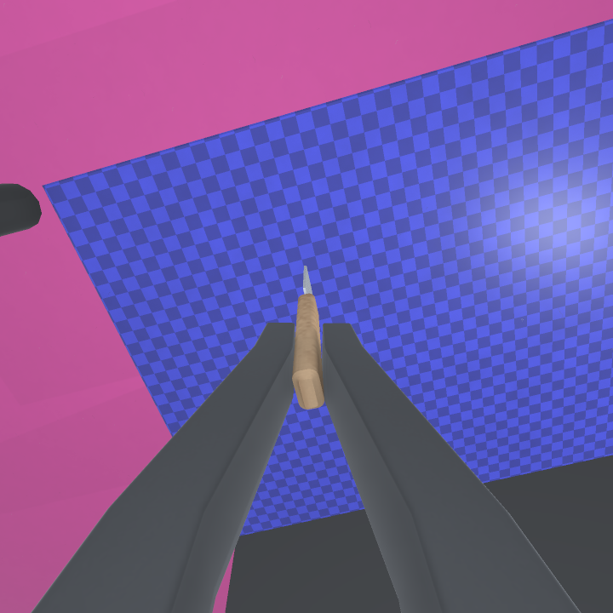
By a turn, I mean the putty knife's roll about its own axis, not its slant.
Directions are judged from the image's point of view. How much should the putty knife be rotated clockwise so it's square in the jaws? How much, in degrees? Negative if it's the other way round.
12.3
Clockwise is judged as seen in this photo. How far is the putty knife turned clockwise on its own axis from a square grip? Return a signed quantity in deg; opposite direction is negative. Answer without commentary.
-12.3
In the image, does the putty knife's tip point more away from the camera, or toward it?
away
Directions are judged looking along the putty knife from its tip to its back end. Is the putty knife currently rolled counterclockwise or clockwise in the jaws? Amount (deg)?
clockwise, 12.3°
